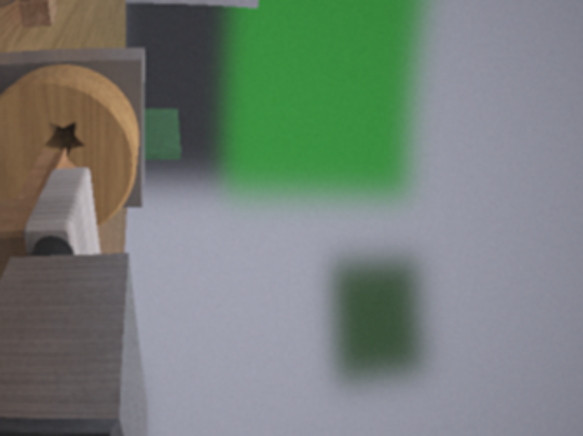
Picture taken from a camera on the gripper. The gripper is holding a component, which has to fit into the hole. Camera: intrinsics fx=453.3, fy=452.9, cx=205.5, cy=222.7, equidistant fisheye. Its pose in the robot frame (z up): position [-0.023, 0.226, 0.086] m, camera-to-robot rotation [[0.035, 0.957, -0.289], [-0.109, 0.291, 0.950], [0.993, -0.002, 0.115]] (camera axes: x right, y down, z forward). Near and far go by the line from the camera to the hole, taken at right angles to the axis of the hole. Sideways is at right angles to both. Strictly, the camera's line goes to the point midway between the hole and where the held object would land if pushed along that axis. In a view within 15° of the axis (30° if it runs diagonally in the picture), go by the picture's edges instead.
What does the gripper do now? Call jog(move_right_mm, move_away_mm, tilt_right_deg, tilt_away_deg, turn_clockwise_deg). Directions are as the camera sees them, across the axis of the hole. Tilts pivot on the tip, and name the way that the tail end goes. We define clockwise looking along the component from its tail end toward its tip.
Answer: jog(-1.5, -2.3, 0, -4, 3)

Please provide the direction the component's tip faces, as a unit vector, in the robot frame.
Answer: [-0.78, 0.63, 0.03]

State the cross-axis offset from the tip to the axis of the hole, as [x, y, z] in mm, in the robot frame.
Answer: [-1.9, -2.0, -0.1]

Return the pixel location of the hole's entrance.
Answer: [63, 139]

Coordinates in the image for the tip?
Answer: [57, 162]

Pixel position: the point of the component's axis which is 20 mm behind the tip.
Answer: [41, 197]

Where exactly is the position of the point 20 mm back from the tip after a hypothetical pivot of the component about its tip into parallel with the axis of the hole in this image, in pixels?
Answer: [42, 192]

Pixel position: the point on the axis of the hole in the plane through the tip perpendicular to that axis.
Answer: [56, 153]

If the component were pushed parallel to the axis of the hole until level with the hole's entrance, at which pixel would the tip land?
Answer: [64, 147]
